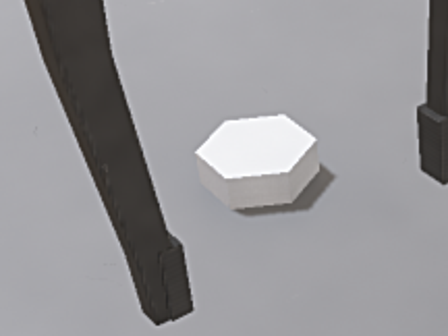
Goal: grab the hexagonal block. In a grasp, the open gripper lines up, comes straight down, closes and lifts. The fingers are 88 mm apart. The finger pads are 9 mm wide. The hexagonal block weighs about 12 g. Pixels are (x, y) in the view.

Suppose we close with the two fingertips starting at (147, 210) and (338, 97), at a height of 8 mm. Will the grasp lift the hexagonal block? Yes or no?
Yes
